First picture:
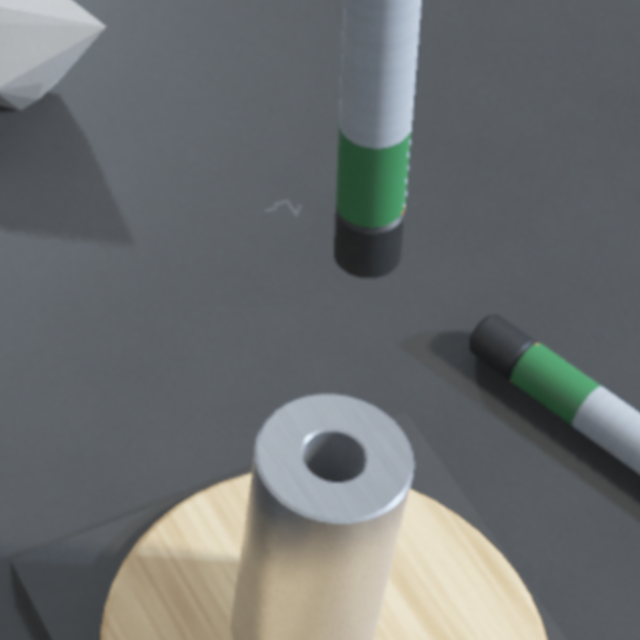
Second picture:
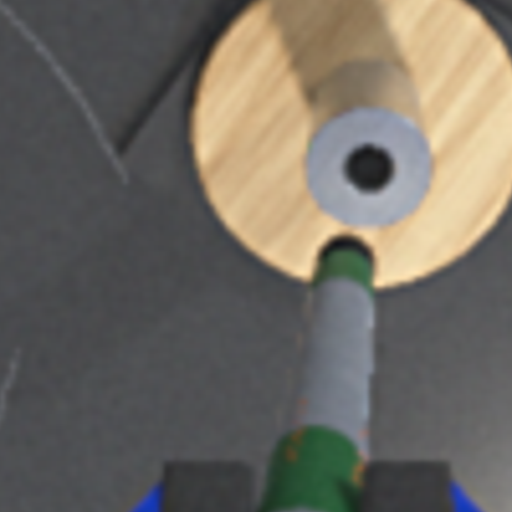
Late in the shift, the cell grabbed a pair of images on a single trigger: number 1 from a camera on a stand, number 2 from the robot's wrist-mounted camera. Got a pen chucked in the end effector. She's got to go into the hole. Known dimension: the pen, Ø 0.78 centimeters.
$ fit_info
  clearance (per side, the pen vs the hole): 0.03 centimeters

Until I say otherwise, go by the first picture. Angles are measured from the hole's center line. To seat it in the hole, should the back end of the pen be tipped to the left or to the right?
right
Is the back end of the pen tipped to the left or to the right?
left
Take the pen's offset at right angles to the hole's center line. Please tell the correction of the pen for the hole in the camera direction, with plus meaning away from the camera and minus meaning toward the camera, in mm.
+3 mm
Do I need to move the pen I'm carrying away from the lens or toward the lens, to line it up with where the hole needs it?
I need to move it away from the lens.
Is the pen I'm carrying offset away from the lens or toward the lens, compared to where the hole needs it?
It's offset toward the lens.
